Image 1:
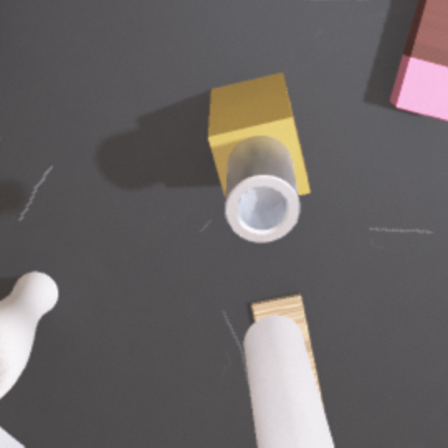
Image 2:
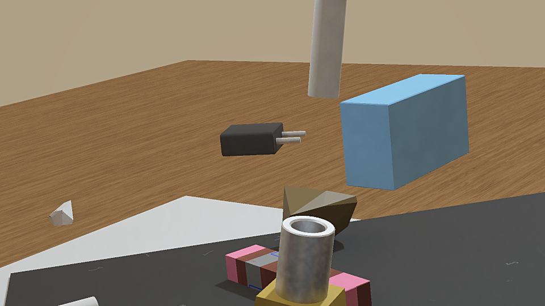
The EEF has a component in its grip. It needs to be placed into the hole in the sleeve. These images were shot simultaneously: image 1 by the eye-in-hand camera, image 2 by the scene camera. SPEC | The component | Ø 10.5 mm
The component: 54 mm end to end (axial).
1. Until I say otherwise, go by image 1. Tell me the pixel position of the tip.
[273, 341]
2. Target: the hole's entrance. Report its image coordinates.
[262, 210]
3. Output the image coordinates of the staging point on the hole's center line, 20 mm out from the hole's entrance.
[265, 256]
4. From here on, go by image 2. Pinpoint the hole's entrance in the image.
[308, 225]
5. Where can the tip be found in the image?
[323, 96]
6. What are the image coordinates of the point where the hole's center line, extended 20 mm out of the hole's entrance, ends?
[314, 171]
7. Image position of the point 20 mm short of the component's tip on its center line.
[327, 36]
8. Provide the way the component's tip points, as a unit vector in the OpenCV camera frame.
[-0.07, 0.98, 0.19]
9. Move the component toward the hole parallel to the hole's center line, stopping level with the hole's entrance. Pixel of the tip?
[309, 225]
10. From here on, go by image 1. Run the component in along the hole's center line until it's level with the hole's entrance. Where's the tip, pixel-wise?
[264, 210]
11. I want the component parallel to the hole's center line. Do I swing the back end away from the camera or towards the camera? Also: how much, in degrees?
4.9 degrees away
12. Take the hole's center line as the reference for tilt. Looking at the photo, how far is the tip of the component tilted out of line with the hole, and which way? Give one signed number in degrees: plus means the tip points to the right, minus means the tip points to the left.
-5.1°
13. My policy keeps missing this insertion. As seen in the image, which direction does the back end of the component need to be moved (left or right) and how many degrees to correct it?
Left, 5.1 degrees
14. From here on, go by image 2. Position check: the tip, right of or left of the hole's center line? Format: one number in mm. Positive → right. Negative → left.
0.2
